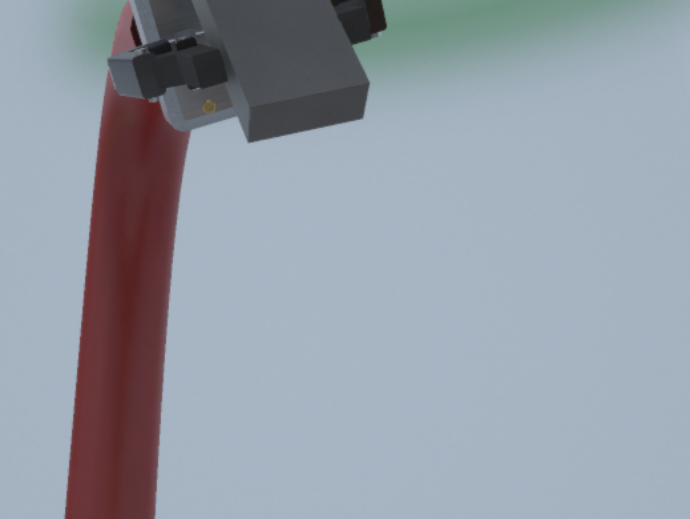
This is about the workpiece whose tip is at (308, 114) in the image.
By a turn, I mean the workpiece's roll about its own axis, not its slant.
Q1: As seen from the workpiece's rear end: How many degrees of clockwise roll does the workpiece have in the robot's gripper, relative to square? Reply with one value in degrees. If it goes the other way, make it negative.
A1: -6

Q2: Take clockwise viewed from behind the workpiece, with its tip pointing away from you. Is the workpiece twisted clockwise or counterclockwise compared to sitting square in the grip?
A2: Counterclockwise

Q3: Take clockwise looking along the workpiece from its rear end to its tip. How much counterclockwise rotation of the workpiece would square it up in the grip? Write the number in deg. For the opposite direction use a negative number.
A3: -6
